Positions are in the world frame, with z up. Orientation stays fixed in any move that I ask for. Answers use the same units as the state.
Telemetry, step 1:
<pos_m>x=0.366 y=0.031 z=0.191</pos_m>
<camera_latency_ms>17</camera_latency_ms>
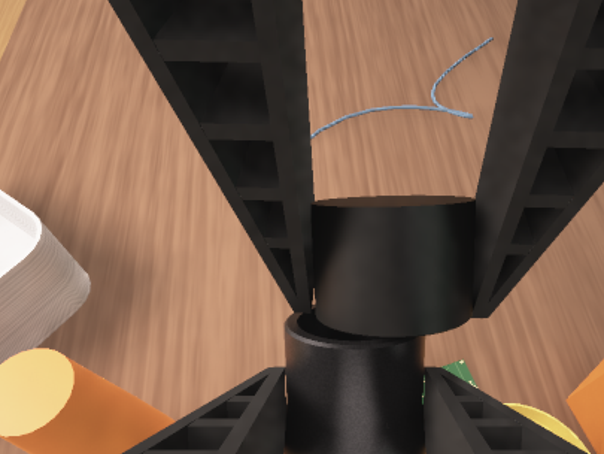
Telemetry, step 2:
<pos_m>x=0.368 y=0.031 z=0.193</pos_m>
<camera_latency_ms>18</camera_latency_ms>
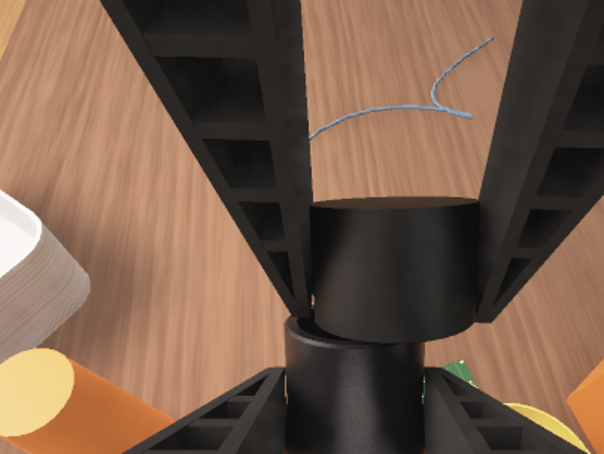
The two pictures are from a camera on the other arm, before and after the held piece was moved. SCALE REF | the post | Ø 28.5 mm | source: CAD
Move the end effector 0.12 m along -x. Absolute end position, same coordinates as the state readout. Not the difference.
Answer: x=0.248 y=0.031 z=0.193
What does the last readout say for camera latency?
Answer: 18 ms
